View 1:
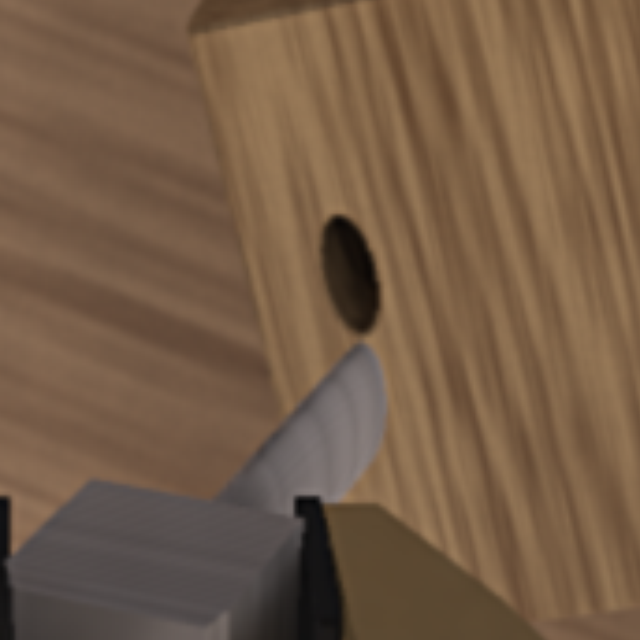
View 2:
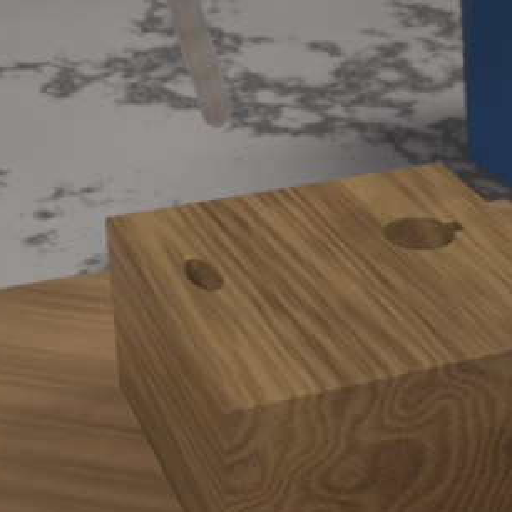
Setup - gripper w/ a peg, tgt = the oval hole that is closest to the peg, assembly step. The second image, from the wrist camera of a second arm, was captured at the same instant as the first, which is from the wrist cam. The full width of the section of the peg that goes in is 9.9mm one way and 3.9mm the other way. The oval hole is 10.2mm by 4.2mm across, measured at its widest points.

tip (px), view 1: [360, 405]
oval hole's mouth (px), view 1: [350, 275]
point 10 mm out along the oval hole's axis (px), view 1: [340, 318]
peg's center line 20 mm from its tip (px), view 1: [263, 519]
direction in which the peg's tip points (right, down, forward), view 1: [0.42, -0.33, 0.85]
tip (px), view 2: [216, 111]
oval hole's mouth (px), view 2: [202, 272]
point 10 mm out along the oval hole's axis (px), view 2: [200, 208]
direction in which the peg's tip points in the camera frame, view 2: [0.24, 0.75, 0.62]
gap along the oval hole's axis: 24.2 mm
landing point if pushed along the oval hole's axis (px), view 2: [221, 276]
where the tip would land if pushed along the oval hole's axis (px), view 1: [381, 291]

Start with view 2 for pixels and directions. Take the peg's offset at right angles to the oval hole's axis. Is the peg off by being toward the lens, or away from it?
Toward the lens, 1.0 mm.

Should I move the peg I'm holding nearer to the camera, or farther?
I should move it farther.

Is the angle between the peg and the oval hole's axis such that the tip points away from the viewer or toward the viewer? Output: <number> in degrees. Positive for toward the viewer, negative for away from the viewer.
-3

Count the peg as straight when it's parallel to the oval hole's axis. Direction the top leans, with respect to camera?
Toward the camera.

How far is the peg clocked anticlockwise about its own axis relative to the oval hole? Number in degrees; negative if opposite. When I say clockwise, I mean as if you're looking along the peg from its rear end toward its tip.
-14

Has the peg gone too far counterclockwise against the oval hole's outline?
No

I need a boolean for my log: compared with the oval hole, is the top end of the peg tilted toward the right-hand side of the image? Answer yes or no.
no

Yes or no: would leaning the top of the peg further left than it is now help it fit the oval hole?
no

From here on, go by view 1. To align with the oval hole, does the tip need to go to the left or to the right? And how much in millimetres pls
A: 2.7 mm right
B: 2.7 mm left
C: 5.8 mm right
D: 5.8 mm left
B

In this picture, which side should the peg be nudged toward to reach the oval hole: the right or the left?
It should be nudged toward the left.

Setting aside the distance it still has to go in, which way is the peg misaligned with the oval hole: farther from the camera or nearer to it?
Farther

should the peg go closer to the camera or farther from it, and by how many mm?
closer to the camera, 0.8 mm
